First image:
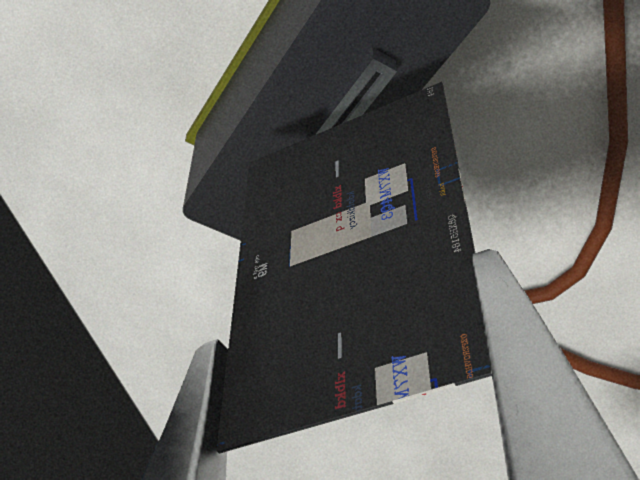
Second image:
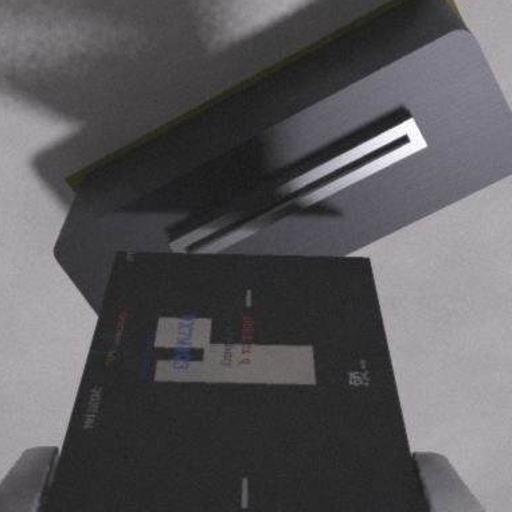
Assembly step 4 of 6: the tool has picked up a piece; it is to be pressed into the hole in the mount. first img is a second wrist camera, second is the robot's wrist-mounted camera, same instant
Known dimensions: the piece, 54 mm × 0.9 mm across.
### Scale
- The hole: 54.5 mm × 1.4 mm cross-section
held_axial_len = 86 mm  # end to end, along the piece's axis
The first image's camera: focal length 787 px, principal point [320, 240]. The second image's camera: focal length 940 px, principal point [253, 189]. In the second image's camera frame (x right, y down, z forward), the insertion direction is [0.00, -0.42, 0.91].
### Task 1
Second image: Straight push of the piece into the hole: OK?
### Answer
Not yet. Twist the piece 31° anticlockwise, as seen from its tail end. Shift the piece 11.5 mm to the right and 9.4 mm toward the viewer. Then push it straight in.
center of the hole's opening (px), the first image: [322, 146]
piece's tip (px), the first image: [342, 124]
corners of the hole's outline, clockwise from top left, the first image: [374, 75], [378, 77], [277, 207], [273, 205]
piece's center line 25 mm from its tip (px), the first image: [343, 188]
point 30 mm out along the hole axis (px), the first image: [321, 222]
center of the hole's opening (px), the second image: [294, 196]
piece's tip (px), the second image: [243, 255]
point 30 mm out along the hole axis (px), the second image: [300, 263]
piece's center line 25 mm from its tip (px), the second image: [241, 321]
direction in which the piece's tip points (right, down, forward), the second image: [0.01, -0.43, 0.90]
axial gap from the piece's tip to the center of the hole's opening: 9.0 mm
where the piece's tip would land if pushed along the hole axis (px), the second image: [243, 236]
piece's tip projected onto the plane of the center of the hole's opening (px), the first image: [341, 103]
